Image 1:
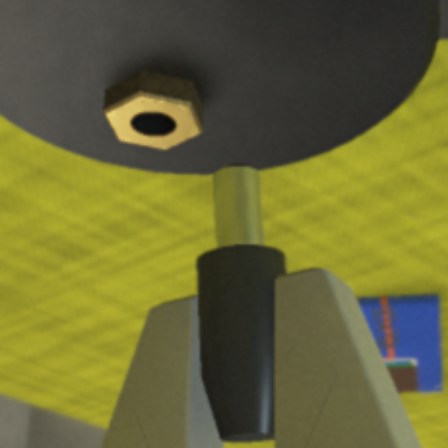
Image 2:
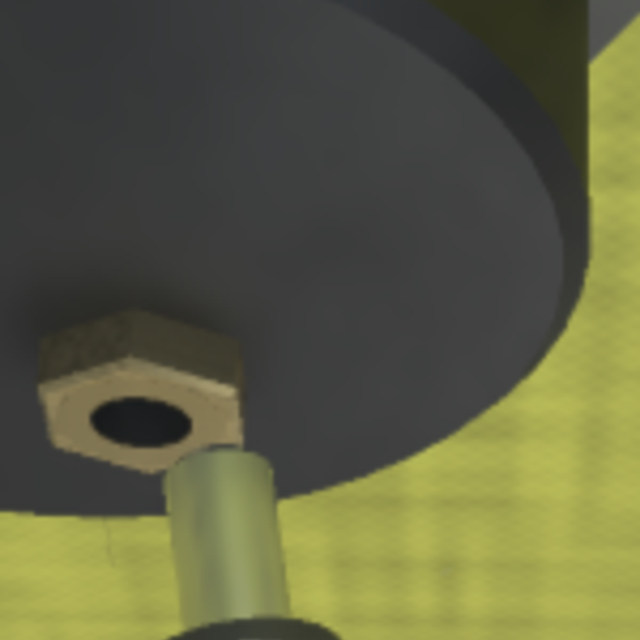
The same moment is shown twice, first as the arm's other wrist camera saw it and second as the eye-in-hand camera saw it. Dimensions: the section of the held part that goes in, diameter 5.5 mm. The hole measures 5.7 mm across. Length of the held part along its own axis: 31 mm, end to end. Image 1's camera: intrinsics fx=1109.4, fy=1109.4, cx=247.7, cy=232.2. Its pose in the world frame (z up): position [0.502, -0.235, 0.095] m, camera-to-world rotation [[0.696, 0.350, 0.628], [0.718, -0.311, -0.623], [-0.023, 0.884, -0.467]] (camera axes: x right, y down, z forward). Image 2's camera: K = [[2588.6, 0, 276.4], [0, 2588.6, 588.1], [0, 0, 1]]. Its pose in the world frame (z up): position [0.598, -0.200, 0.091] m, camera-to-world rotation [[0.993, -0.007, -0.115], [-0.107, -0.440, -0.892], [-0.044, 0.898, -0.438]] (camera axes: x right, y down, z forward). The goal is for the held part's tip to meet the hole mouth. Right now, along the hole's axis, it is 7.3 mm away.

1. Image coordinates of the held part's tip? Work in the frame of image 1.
(235,169)
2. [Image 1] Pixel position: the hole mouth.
(153,124)
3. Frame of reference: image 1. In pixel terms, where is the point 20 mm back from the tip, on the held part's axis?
(245,336)
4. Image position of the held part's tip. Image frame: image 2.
(216,461)
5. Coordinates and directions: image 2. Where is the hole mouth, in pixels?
(141,422)
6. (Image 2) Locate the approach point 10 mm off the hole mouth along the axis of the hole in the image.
(128,584)
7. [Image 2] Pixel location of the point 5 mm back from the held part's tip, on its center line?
(227,550)
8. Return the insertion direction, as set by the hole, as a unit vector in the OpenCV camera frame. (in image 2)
[0.04, -0.90, 0.44]
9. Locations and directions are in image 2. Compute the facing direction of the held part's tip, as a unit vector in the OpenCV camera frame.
[-0.12, -0.90, 0.41]
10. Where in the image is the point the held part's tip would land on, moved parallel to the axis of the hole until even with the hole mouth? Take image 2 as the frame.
(223,337)
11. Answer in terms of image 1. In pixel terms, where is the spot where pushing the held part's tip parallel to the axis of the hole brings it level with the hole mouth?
(237,116)
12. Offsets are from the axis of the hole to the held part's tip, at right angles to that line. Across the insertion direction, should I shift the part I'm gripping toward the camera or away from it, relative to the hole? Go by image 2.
I should shift it away from the camera.
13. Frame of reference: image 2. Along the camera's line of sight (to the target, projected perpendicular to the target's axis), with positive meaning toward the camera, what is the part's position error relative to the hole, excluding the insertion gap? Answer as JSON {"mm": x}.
{"mm": 9.6}
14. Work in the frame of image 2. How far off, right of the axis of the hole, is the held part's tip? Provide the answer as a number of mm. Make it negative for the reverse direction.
4.1
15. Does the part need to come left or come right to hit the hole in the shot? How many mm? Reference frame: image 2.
Left, 4.1 mm
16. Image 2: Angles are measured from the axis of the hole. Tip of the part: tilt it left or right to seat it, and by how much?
Right by 10°
